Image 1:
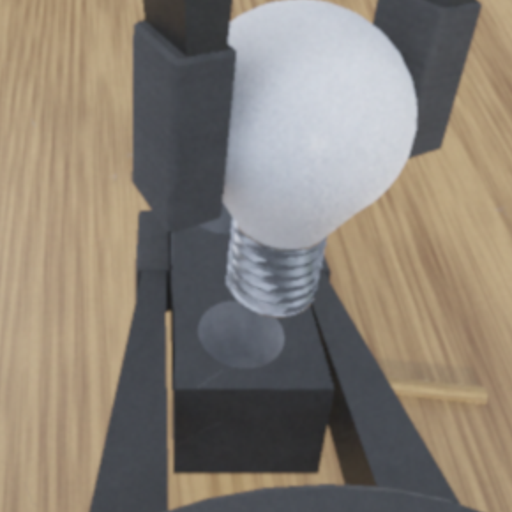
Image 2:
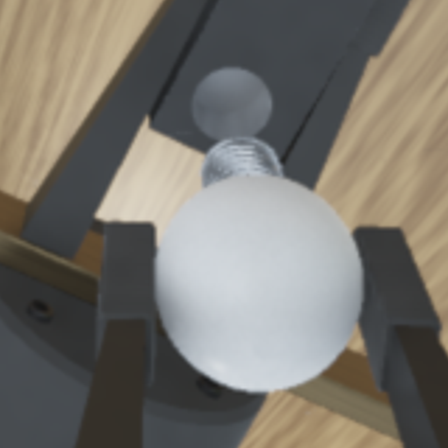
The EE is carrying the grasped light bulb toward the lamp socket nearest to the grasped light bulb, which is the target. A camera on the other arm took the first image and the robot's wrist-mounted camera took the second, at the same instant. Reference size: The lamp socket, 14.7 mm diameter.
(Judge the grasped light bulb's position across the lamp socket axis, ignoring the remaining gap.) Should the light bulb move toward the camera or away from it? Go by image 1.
away

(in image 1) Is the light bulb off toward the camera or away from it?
toward

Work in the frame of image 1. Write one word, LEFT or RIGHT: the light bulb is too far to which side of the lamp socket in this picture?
RIGHT

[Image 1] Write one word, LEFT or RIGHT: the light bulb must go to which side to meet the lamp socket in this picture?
LEFT

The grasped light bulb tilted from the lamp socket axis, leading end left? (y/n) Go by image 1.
yes

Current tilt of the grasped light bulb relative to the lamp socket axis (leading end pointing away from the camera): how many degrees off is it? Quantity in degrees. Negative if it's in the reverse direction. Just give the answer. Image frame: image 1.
+2

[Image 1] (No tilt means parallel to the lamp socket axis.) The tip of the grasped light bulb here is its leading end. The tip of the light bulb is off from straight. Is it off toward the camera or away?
away
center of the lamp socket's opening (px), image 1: (240, 332)
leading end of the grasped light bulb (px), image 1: (270, 284)
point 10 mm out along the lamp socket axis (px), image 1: (244, 288)
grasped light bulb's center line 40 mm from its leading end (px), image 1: (305, 52)
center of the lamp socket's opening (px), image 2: (231, 105)
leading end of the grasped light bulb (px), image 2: (240, 170)
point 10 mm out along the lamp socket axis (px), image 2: (235, 127)
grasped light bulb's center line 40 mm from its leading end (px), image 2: (263, 317)
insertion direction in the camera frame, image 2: [0.01, -0.28, 0.96]
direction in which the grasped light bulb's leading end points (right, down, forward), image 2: [0.01, -0.32, 0.95]
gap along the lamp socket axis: 0.0153 m
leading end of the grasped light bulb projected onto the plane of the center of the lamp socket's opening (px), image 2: (234, 133)
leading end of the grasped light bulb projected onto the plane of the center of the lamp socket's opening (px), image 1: (262, 355)

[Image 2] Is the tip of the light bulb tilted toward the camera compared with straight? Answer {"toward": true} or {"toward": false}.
{"toward": true}

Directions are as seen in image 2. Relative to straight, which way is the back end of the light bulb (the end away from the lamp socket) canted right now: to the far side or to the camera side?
Far side
